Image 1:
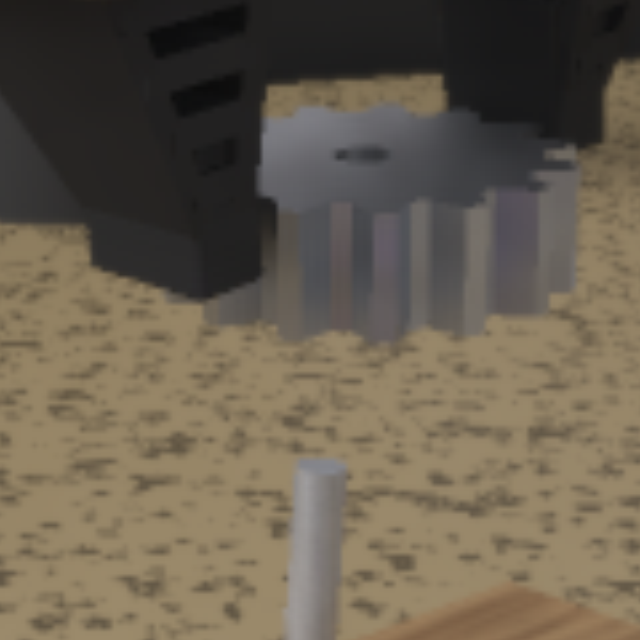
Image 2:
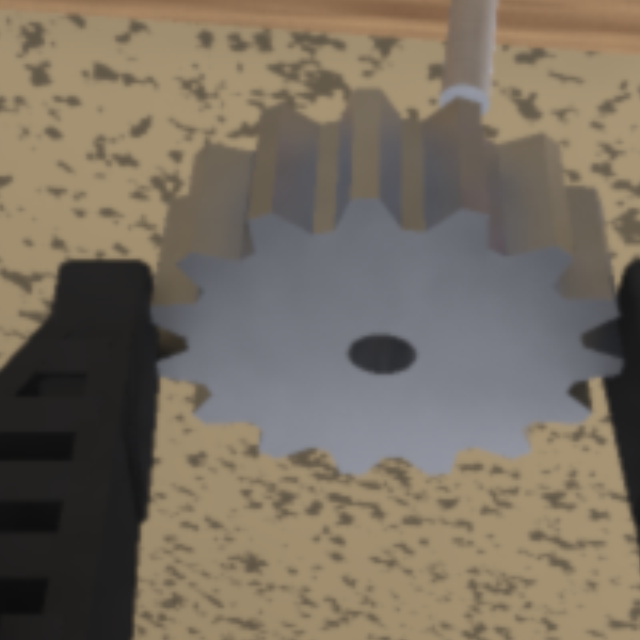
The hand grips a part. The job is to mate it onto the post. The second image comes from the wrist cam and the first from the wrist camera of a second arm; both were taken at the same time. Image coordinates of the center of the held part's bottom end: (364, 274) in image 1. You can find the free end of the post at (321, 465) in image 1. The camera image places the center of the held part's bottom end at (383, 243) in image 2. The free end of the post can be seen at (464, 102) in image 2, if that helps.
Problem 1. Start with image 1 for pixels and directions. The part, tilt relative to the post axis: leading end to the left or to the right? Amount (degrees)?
4 degrees right
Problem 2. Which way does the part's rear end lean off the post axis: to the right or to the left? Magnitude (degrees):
4 degrees left
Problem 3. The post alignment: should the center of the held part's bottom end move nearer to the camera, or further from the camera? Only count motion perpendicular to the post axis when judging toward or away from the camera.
nearer
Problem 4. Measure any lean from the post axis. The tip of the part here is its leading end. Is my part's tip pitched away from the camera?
Yes.
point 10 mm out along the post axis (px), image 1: (327, 371)
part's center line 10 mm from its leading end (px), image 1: (364, 179)
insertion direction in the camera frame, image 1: [-0.05, 0.96, 0.29]
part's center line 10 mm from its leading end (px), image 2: (382, 330)
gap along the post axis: 18.8 mm
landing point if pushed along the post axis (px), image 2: (403, 106)
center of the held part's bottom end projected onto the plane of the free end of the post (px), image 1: (352, 450)
